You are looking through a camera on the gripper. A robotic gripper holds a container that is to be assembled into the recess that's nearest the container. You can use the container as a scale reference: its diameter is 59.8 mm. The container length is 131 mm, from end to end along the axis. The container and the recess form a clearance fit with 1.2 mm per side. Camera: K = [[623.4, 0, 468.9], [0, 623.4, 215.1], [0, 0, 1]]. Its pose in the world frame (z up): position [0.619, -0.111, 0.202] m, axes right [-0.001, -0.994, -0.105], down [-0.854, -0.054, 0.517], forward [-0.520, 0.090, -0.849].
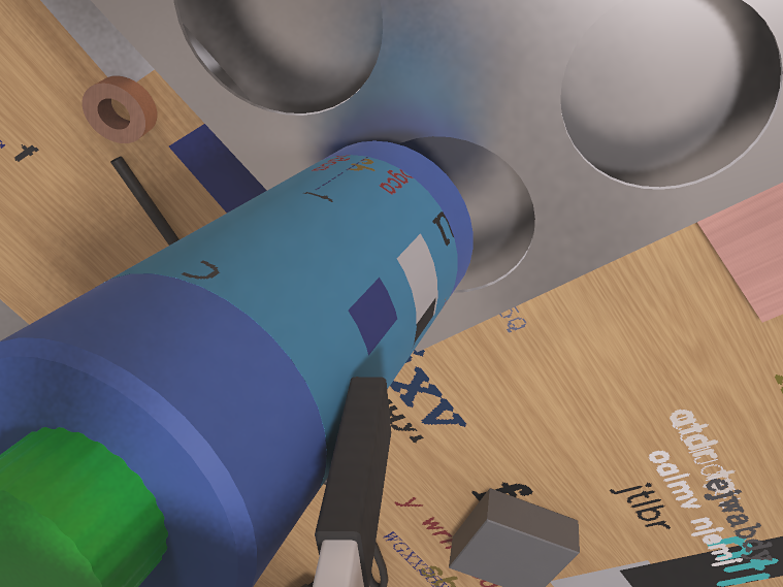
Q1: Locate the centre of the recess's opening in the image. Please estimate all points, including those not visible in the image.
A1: (443, 220)

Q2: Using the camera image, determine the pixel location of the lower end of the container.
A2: (389, 226)

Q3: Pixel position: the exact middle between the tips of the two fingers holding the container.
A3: (195, 404)

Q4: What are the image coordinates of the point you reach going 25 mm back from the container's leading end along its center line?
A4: (354, 258)

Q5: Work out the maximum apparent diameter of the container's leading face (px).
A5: 168

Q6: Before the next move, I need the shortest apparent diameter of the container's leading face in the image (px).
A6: 139

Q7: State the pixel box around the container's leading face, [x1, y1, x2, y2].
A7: [314, 146, 468, 300]

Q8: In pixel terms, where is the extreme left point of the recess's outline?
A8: (355, 191)

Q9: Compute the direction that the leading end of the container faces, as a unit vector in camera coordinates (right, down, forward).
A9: [0.30, -0.36, 0.88]

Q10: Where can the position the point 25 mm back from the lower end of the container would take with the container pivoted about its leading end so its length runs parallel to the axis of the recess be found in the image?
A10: (371, 271)

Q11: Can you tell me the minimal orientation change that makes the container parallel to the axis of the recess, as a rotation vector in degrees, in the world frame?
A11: [11, -9, 0]

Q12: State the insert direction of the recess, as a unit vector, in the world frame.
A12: [0.00, 0.00, -1.00]

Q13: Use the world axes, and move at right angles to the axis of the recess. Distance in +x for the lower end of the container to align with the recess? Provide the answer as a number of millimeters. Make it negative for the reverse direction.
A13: -0.8

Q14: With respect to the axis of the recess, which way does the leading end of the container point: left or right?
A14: right

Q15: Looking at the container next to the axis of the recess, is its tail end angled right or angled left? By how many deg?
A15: 14° left

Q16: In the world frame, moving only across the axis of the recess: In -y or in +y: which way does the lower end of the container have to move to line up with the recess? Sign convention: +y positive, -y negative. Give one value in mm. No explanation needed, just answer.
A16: -17.2

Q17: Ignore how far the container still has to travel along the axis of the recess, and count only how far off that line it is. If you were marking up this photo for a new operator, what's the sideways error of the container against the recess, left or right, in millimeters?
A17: Left, 16.6 mm

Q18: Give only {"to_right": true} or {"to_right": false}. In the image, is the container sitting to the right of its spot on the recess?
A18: {"to_right": false}

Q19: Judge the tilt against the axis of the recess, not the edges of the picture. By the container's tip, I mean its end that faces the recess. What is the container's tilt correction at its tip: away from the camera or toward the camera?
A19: The tip needs 5° toward the camera.
